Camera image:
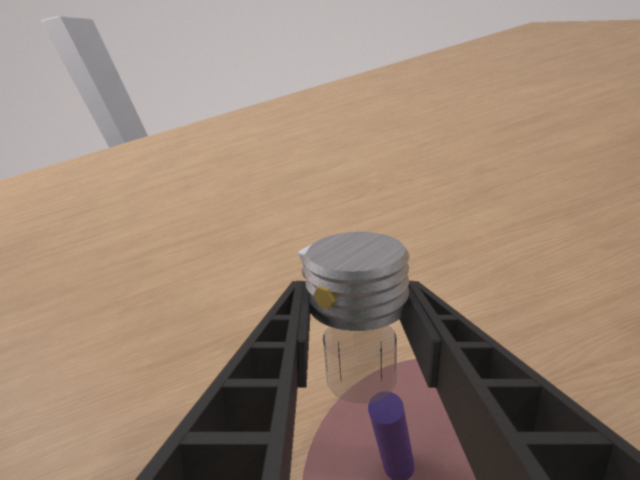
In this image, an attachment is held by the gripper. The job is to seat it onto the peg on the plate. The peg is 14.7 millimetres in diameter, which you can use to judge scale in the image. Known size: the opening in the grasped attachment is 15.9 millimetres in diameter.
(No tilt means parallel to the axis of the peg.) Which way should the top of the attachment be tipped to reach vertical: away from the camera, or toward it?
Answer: toward

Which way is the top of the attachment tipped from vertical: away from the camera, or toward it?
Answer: away

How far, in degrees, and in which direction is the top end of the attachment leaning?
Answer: 9.4° to the right

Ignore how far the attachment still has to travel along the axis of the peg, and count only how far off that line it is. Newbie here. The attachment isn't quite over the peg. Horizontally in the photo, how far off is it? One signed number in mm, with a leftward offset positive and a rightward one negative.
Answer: +6.5 mm

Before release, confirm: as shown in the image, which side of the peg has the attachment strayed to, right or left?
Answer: Left
